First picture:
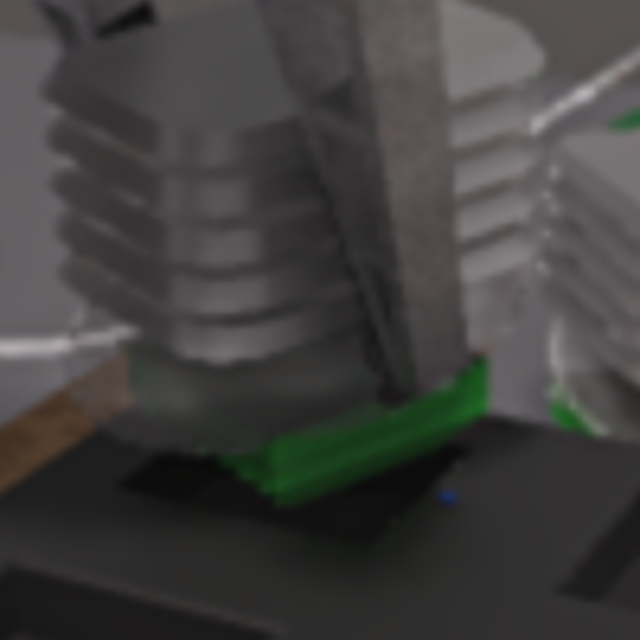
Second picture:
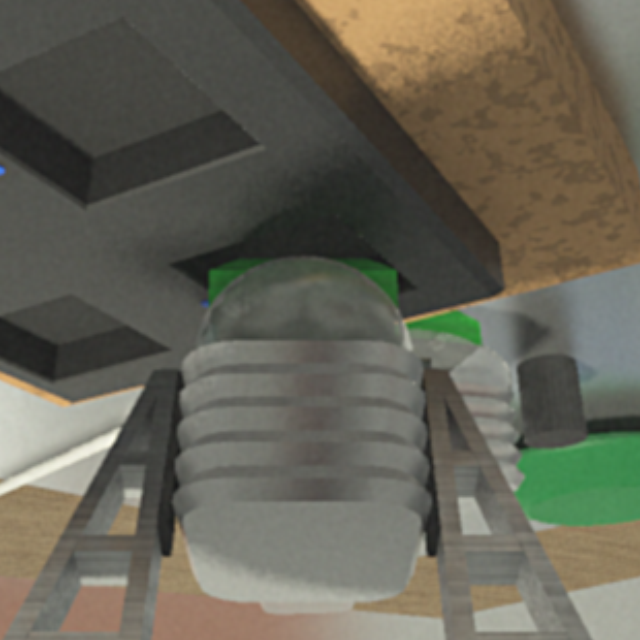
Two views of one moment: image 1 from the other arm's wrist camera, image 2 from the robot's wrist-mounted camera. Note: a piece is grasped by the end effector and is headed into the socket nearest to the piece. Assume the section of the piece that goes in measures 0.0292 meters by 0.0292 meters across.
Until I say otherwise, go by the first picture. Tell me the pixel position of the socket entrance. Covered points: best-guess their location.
(298, 466)

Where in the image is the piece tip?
(308, 443)

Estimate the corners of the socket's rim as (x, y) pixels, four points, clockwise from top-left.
(117, 486), (240, 397), (471, 447), (366, 545)

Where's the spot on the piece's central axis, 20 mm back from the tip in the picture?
(301, 283)

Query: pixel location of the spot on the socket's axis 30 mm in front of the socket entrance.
(309, 213)

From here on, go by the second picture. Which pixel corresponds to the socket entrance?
(297, 277)

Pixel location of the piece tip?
(303, 292)

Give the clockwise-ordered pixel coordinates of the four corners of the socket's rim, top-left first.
(171, 264), (334, 214), (414, 288), (266, 327)

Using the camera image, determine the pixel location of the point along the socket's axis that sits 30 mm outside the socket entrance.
(302, 445)

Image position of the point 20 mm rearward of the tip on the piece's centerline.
(303, 396)

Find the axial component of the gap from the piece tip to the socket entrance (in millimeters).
2.1

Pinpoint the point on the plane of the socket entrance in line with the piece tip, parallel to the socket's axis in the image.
(303, 282)

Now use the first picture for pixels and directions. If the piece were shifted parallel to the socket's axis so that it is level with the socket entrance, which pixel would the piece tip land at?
(307, 459)

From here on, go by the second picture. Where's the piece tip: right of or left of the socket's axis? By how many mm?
1.0 mm right

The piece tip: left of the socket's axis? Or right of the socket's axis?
Right

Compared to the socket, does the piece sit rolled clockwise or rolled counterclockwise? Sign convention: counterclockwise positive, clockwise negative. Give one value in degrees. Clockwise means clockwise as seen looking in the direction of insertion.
-29

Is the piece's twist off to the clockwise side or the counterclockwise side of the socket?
clockwise

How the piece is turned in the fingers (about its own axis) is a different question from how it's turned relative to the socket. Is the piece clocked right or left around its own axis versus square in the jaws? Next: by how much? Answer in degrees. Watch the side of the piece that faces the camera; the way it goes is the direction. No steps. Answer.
0 degrees

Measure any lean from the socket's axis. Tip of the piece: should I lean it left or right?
Left.

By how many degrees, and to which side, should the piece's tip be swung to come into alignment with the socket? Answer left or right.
2 degrees, left

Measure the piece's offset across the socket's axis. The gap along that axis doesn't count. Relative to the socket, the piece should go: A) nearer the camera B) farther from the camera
A

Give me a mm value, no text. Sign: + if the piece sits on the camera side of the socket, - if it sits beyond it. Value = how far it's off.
-2.0

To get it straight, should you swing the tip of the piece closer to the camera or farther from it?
closer
